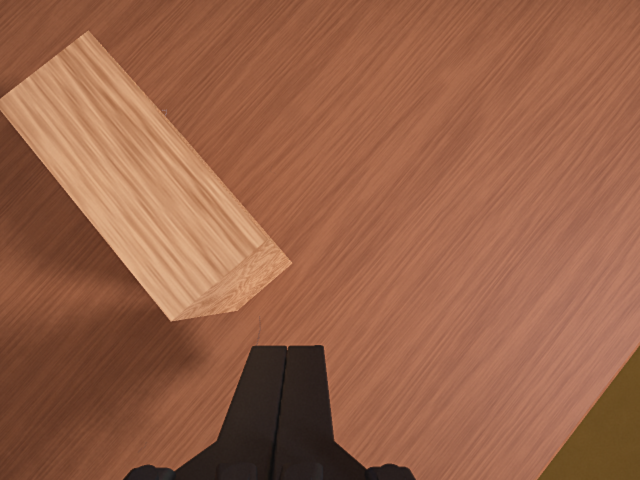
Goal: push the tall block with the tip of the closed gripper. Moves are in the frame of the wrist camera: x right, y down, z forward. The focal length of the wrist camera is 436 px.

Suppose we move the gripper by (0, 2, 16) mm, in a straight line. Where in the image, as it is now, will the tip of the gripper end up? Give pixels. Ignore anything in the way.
(293, 372)

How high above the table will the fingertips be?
31 mm

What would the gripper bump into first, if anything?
Nothing
